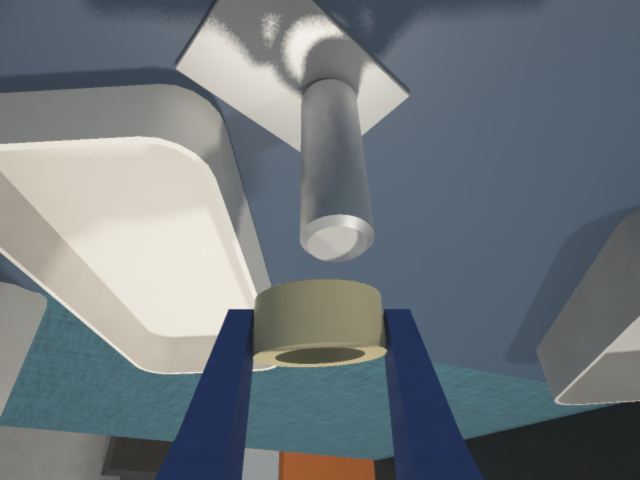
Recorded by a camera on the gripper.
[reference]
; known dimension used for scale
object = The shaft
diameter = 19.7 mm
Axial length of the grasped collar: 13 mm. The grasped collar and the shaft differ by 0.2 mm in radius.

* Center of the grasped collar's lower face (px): [317, 300]
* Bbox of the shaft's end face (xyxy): [307, 226, 367, 261]
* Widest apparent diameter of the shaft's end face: 60 px
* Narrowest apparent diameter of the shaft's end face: 35 px
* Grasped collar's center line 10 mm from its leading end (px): [319, 342]
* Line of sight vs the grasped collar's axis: 73°
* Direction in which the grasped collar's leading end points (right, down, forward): [-0.05, -0.90, 0.43]
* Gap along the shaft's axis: 15.9 mm
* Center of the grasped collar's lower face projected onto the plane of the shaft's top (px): [316, 246]
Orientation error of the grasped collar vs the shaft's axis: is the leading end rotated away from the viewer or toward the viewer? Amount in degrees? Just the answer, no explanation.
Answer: Toward, 11°
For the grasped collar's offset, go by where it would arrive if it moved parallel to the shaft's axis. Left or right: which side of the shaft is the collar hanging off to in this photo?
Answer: left
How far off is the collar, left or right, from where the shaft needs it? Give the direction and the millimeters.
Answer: 5.5 mm left
